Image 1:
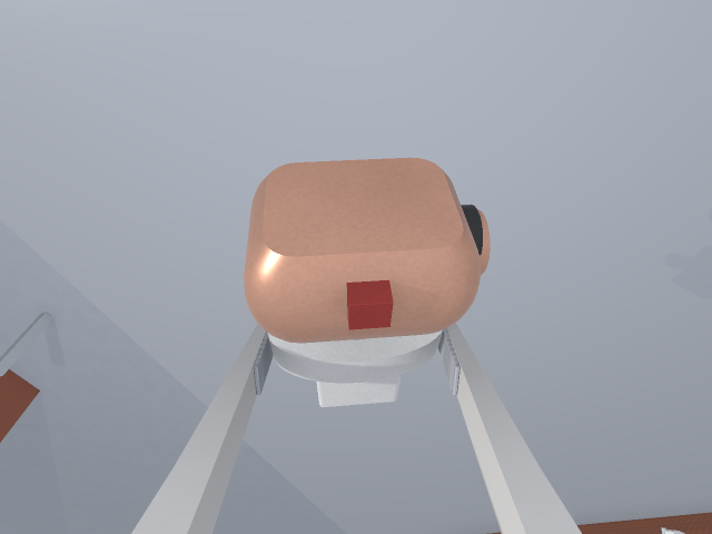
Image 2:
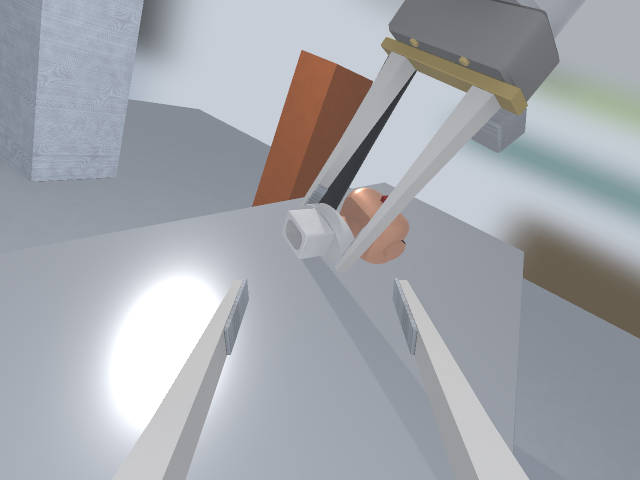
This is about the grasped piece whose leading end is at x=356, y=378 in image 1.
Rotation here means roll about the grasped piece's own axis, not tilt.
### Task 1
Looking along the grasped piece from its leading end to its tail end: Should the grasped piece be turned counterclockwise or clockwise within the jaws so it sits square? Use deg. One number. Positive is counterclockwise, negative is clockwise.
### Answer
5.2
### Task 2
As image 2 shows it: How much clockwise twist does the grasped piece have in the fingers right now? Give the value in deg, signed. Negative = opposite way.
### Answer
5.2
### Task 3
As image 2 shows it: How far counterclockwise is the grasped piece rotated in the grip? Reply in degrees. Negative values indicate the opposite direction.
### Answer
-5.2
